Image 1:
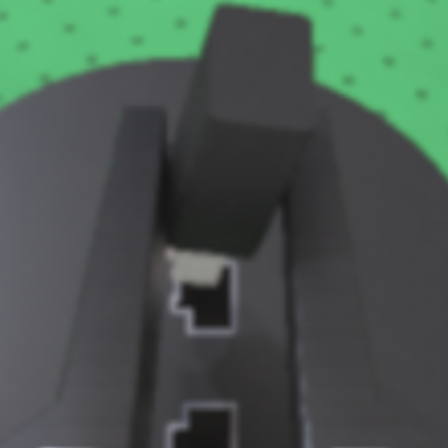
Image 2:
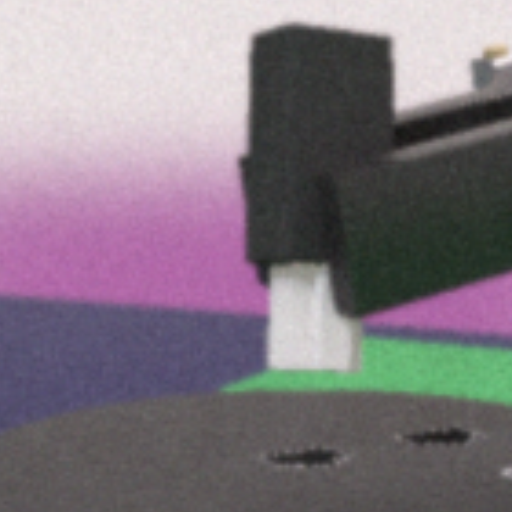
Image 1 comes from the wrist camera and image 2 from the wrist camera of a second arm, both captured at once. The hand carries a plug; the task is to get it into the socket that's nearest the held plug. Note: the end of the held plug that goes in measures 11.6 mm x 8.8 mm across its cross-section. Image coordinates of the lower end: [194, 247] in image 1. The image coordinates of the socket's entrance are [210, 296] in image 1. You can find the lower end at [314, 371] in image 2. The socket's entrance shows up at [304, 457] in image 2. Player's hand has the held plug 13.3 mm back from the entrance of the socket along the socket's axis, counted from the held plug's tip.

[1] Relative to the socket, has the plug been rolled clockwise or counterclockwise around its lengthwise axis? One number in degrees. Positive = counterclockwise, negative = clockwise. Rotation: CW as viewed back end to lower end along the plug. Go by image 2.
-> -1
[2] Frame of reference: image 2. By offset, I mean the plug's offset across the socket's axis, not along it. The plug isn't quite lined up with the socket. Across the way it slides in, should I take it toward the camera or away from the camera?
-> away
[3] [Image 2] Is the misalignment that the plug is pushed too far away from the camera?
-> No
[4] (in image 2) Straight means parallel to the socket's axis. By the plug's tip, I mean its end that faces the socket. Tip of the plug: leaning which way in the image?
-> Left
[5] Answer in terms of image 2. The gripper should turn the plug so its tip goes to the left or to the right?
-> So the tip goes to the right.
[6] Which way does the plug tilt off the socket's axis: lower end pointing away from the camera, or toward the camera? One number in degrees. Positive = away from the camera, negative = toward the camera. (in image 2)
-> -12
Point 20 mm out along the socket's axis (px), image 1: [215, 221]
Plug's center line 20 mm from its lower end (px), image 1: [219, 181]
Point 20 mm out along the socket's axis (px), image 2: [304, 322]
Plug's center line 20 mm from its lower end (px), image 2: [318, 232]
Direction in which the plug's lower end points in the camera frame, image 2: [-0.03, 1.00, 0.02]
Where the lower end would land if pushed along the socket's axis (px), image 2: [315, 461]
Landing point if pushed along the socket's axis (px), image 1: [192, 295]
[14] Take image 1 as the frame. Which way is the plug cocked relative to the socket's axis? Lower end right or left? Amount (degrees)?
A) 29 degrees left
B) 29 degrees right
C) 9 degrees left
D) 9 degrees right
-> C
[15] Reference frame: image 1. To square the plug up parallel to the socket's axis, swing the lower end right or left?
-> Right
